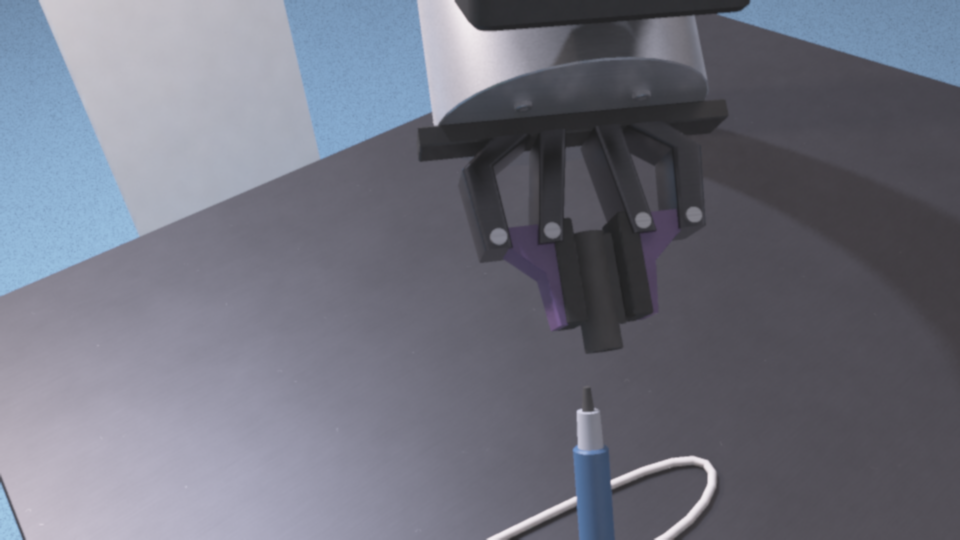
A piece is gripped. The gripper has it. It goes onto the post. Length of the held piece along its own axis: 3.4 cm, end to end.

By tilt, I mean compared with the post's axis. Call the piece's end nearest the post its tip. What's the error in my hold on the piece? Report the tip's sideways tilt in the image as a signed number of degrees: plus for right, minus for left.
5°
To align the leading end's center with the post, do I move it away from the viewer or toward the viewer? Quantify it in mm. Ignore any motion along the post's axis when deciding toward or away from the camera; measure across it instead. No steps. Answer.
12.1 mm toward
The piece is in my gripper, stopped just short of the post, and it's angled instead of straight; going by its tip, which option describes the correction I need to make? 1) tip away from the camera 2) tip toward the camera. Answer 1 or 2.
1
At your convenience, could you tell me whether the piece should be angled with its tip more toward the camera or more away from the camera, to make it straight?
Away
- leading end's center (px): [604, 350]
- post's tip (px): [586, 387]
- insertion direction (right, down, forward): [0.08, 1.00, 0.06]
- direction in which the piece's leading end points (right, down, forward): [0.14, 0.98, -0.17]
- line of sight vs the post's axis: 78°
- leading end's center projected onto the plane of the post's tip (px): [606, 376]
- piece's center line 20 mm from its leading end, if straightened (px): [599, 281]
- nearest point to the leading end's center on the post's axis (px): [584, 359]
